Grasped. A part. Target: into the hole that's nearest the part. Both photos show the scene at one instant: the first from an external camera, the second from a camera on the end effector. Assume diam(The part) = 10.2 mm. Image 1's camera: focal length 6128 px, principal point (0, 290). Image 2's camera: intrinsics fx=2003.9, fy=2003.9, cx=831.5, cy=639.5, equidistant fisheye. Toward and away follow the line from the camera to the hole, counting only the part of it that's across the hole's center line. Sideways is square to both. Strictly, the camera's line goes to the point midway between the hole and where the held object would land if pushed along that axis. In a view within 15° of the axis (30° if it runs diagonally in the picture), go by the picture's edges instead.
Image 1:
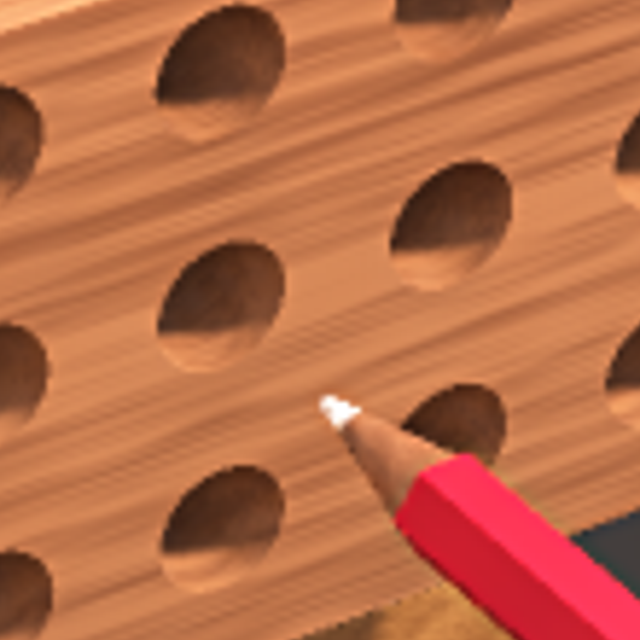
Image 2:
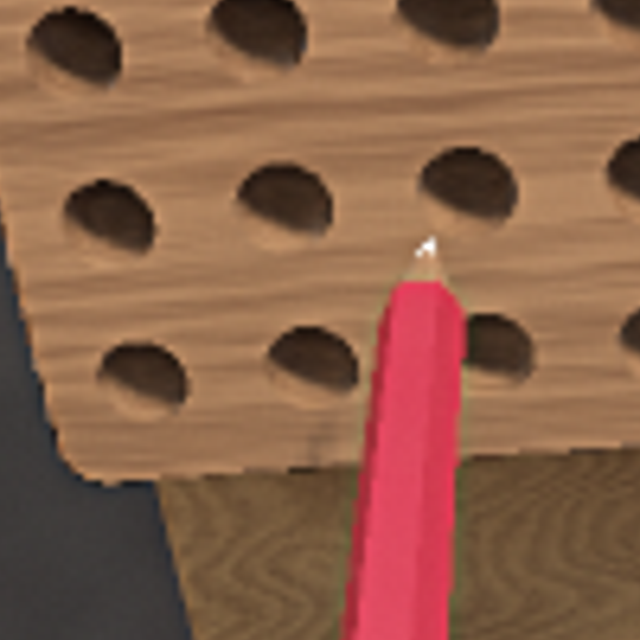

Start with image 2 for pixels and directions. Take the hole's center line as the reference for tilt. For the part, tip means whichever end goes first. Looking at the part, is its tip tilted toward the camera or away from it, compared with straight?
toward

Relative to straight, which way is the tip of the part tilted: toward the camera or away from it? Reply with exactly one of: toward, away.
toward

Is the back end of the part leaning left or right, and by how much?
Right, 3.3°

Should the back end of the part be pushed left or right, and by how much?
Left, 3.3°

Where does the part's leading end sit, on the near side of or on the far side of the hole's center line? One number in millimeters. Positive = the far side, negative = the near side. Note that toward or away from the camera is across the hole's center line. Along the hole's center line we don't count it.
-2.2

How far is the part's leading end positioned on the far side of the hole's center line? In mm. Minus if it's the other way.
-2.2
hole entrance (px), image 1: (221, 306)
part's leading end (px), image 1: (326, 402)
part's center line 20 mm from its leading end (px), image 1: (461, 520)
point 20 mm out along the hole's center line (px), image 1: (340, 414)
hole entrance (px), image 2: (467, 193)
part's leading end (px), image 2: (429, 245)
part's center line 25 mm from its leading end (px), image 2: (418, 350)
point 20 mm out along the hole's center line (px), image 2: (453, 260)
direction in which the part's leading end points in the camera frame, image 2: [-0.12, -0.64, 0.76]
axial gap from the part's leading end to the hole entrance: 21.5 mm
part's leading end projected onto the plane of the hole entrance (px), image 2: (446, 173)
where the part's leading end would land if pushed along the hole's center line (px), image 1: (198, 286)
